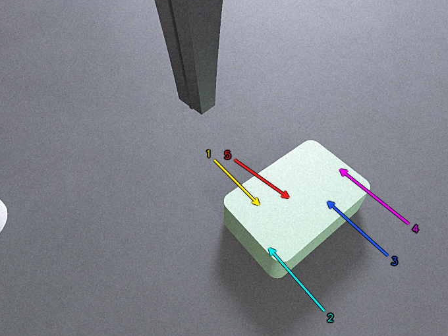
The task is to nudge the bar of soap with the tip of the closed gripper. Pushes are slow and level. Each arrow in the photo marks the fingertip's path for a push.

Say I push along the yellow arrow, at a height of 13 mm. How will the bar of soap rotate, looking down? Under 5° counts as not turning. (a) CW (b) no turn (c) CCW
c
